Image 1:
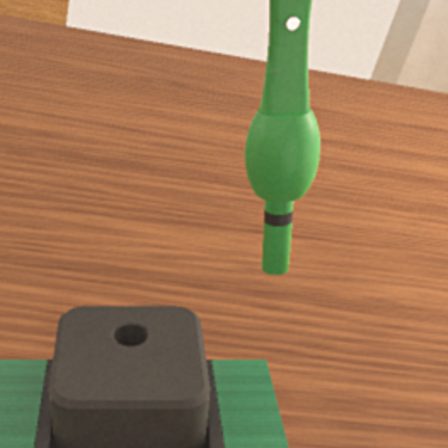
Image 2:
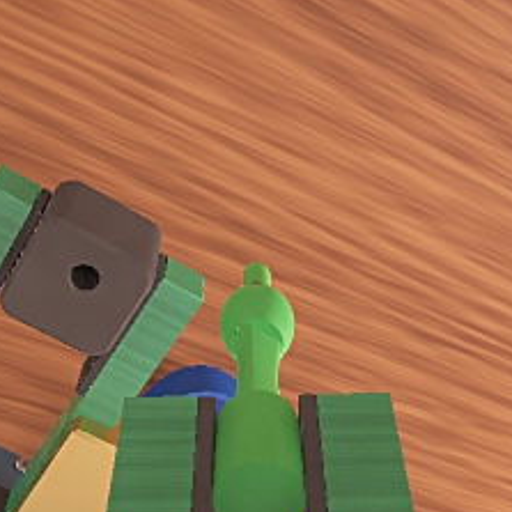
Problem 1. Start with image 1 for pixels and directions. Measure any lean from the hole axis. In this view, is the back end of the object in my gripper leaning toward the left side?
Yes
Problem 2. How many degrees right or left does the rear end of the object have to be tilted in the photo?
4° right.
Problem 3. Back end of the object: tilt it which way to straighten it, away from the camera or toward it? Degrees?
Toward the camera, 5°
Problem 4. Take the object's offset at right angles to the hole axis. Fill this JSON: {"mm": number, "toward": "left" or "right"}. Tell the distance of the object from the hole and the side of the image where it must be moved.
{"mm": 25, "toward": "left"}
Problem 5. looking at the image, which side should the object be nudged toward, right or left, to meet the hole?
left
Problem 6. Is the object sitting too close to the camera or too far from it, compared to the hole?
Too far
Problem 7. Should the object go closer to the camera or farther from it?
Closer
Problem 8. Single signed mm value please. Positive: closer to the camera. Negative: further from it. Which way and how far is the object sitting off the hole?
-23
